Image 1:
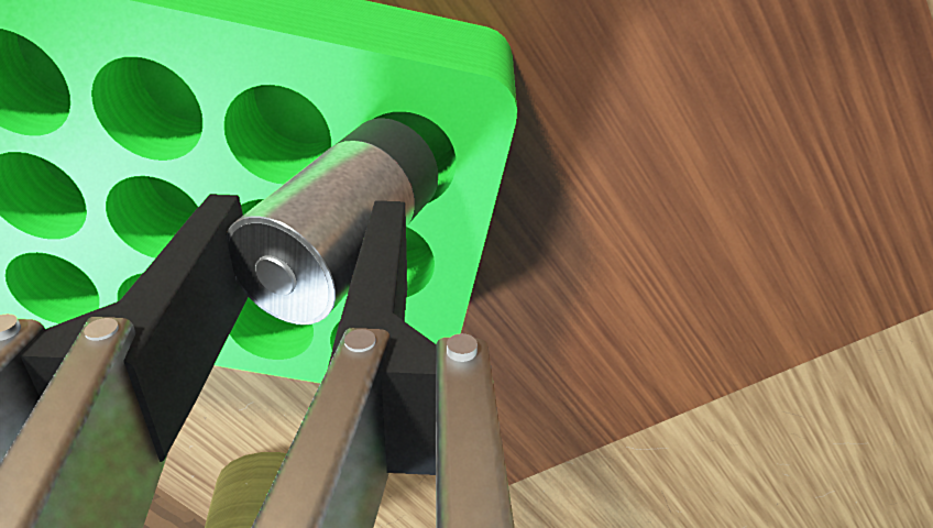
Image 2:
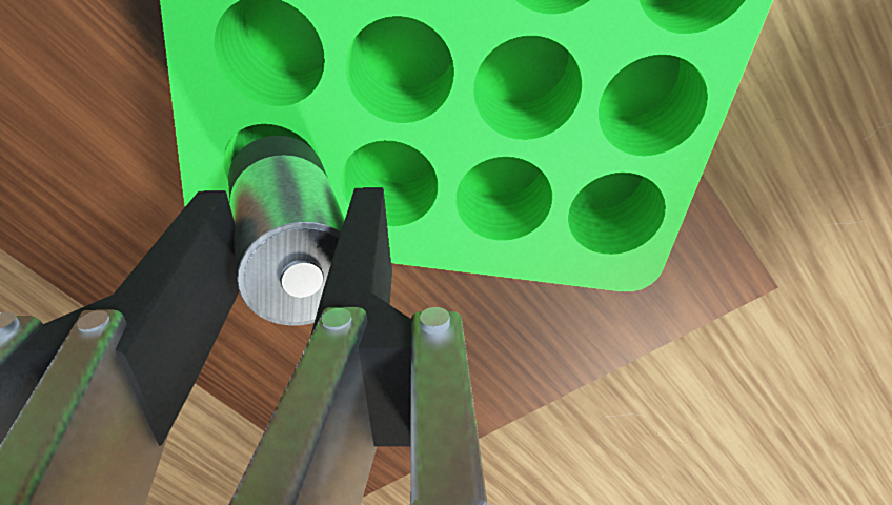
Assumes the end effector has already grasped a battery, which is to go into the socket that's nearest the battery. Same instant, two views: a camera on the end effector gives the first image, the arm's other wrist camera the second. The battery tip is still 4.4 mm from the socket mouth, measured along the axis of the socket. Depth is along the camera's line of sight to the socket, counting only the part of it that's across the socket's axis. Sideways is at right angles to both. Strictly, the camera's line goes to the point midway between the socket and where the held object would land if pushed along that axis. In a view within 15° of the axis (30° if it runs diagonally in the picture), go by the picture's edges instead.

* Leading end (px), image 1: (392, 165)
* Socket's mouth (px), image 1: (403, 161)
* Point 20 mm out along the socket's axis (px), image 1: (394, 198)
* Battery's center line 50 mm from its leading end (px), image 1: (277, 274)
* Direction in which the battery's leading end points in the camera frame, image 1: [0.38, -0.54, 0.75]
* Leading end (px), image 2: (277, 179)
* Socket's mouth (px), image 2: (272, 169)
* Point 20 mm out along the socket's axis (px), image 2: (252, 206)
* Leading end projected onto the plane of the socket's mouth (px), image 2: (281, 172)
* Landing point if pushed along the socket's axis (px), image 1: (394, 158)

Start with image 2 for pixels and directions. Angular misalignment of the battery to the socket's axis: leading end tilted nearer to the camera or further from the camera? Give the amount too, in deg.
Further, 13°

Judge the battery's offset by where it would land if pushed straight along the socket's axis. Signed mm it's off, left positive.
-2.4 mm

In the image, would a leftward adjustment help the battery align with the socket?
Yes

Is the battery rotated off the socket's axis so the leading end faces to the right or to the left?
Left

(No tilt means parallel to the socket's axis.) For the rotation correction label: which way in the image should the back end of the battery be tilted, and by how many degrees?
Left, 16°

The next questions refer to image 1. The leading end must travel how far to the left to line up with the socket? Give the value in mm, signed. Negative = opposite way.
-2.5
